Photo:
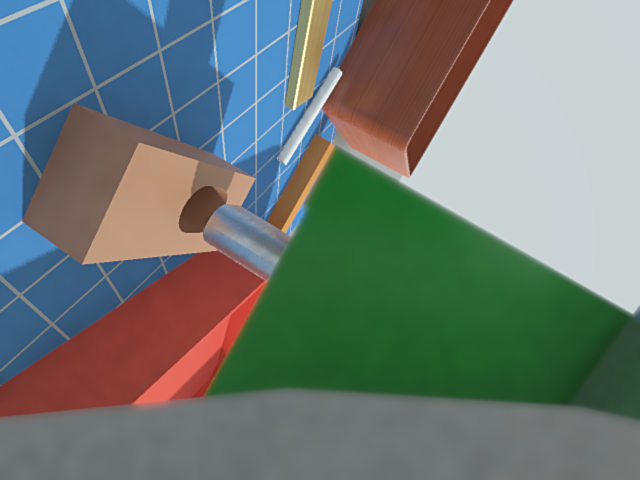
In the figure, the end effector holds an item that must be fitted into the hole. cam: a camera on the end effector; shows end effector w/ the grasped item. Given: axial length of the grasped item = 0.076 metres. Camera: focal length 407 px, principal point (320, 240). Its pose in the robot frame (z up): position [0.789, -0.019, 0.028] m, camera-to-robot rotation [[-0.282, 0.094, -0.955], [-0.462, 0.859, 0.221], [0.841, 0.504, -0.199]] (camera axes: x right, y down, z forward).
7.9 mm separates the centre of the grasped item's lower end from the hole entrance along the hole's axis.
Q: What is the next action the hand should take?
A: It's lined up and straight, so guide it straight in.
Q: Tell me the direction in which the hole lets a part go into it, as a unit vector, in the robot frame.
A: [0.00, 0.00, -1.00]
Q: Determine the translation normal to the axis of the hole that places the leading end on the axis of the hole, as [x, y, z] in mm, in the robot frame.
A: [0.5, -0.6, 0.0]
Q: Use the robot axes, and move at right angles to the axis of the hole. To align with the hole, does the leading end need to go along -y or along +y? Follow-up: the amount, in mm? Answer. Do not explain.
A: 0.6 mm -y
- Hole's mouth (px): (204, 210)
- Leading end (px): (221, 222)
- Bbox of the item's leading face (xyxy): [203, 205, 238, 238]
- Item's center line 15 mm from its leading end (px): (254, 242)
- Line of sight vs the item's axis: 66°
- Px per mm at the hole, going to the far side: 1.3
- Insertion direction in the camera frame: [-0.84, -0.50, 0.20]
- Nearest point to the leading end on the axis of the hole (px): (221, 220)
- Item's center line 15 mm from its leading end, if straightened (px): (254, 242)
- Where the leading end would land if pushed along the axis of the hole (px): (204, 211)
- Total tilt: 0°
